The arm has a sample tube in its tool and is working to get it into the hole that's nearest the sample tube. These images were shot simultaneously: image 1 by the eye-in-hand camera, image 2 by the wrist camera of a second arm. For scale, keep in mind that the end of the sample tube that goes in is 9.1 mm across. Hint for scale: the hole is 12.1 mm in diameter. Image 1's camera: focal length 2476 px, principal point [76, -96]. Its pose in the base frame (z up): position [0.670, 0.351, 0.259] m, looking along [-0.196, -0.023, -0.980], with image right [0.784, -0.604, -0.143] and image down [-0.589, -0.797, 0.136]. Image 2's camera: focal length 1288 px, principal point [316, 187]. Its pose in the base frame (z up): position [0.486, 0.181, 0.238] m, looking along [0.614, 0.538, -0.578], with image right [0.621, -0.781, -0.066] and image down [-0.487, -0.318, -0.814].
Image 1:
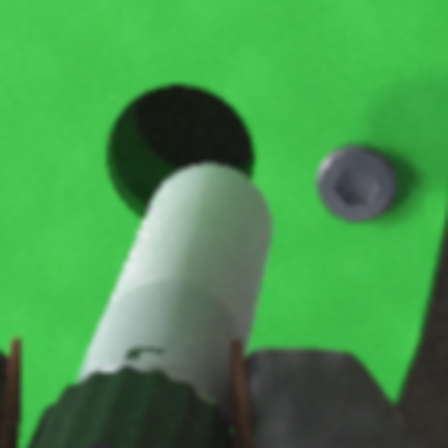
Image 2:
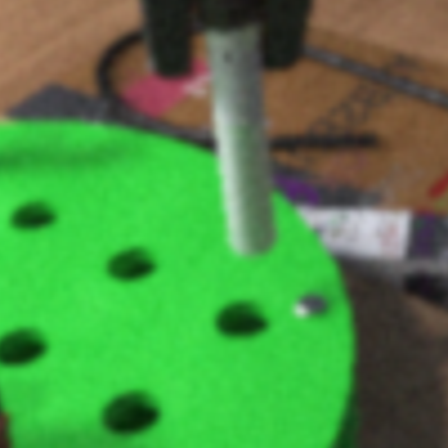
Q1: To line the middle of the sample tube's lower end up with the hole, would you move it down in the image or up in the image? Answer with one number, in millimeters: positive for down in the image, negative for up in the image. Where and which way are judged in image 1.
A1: -0.2

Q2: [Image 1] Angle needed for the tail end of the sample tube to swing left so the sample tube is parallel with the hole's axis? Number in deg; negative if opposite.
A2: 0
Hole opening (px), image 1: [180, 157]
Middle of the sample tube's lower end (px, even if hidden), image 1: [211, 222]
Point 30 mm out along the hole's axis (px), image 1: [135, 261]
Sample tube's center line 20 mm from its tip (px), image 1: [186, 303]
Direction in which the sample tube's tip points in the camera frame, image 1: [0.14, -0.14, 0.98]
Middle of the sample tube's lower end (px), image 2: [255, 243]
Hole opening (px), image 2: [243, 319]
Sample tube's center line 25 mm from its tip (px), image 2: [243, 136]
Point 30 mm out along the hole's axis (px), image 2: [227, 199]
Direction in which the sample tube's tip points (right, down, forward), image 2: [0.06, 0.81, 0.58]
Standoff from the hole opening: 18.5 mm
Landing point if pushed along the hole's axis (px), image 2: [263, 315]
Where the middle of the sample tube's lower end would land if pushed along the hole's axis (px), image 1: [232, 162]

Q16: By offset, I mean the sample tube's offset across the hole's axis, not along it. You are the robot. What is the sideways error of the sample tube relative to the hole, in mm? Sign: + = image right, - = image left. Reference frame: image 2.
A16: +4.2 mm

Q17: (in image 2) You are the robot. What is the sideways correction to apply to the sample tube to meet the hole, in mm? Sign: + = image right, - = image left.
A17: -4.2 mm
